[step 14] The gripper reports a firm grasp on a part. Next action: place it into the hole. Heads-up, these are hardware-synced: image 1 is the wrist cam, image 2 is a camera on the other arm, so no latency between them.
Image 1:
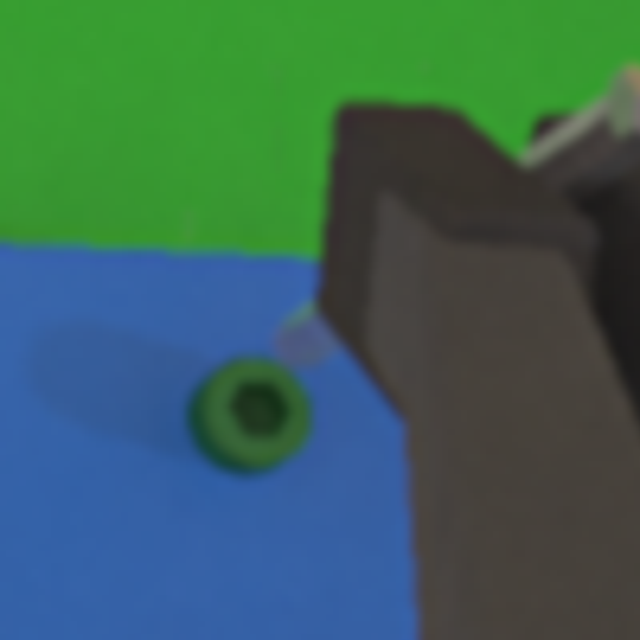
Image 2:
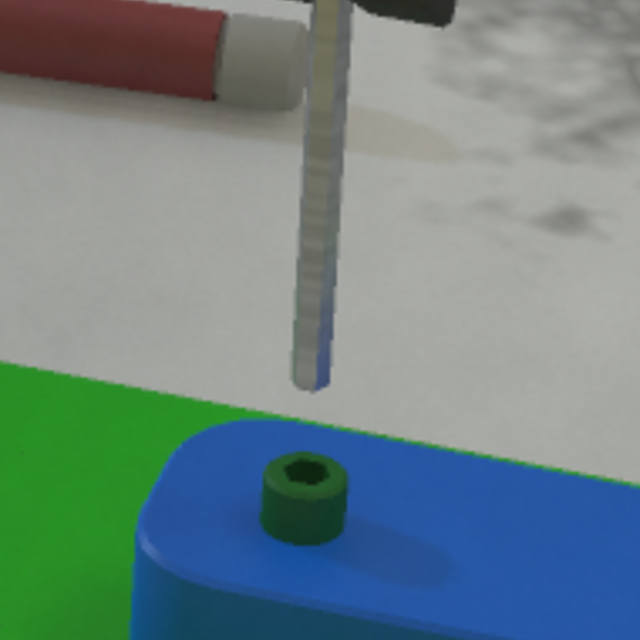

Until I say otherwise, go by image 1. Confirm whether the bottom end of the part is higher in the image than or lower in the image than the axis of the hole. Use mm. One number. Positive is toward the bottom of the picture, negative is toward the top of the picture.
-2.2
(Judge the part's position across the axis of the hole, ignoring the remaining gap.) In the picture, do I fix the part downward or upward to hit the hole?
Fix it downward in the picture.
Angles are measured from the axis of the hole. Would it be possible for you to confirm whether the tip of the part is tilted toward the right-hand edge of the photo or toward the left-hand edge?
It is tilted toward the left-hand edge.
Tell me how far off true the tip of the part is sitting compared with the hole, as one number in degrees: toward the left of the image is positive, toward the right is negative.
2°
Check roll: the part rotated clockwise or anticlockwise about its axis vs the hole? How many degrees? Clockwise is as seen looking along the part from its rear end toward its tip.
Hard to tell from this view: probably between 9° clockwise and 20° anticlockwise. A closer look or another angle would help.
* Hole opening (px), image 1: (260, 409)
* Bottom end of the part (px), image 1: (296, 345)
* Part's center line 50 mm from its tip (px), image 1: (610, 136)
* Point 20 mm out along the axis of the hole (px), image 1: (347, 346)
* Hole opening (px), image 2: (306, 472)
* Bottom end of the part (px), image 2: (310, 383)
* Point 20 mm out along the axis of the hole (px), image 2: (326, 257)
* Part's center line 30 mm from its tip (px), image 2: (330, 37)
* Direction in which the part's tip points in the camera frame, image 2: [-0.01, 0.77, 0.64]
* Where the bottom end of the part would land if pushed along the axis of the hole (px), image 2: (300, 485)
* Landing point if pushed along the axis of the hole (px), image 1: (256, 375)
